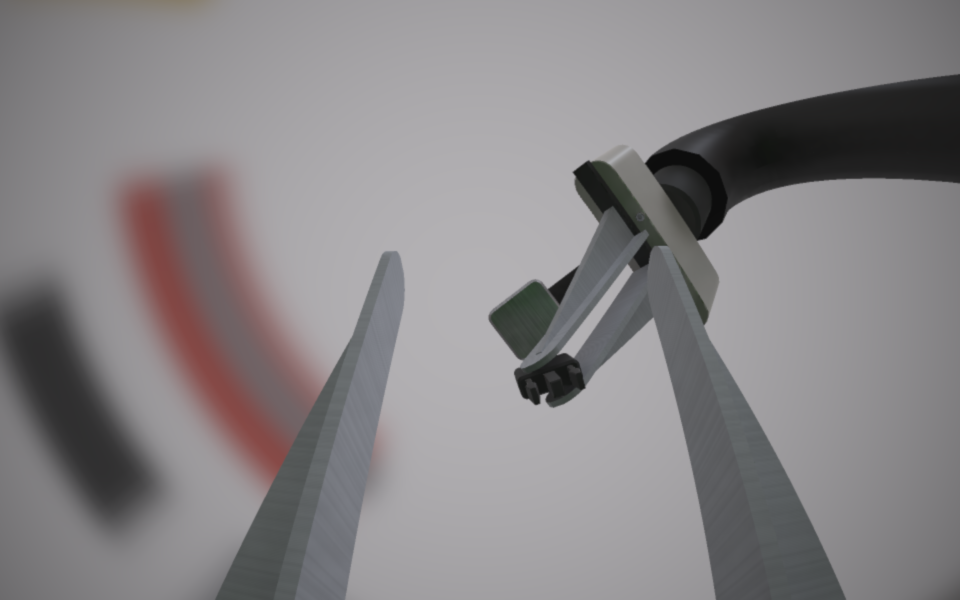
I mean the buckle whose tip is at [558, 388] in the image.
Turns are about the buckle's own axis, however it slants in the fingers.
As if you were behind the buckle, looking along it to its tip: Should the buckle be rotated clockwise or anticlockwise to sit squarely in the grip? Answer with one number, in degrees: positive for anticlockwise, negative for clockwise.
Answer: -19
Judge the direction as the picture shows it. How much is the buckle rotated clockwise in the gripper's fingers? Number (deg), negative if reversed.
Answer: 19
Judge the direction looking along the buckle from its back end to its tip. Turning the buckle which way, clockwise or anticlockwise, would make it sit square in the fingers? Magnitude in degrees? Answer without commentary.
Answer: 19° clockwise
